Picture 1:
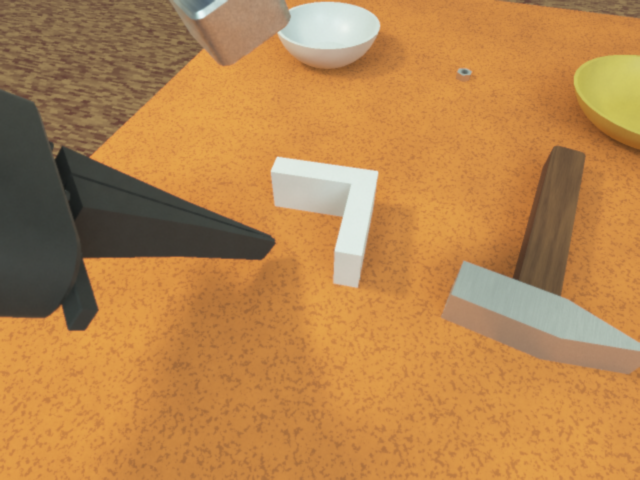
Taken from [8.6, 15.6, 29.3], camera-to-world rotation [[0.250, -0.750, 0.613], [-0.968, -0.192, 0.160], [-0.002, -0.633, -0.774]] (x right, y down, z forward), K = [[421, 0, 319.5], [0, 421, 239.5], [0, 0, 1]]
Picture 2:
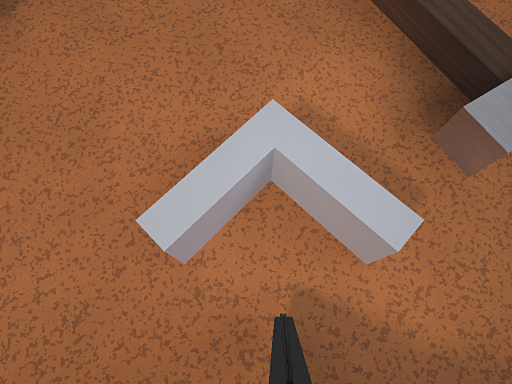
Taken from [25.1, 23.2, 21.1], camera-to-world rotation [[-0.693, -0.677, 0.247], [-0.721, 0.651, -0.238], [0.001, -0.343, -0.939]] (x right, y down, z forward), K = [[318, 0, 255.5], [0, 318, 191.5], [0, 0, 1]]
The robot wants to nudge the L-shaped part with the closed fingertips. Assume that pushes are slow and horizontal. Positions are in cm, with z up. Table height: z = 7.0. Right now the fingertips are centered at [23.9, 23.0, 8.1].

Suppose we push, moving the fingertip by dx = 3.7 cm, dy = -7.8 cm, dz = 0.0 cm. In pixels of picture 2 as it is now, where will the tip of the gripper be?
[343, 139]

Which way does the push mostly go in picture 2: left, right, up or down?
up

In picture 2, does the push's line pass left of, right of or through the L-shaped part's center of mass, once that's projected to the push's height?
Right of it

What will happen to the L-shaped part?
It slides, and turns counterclockwise by about 45° (seen from above).
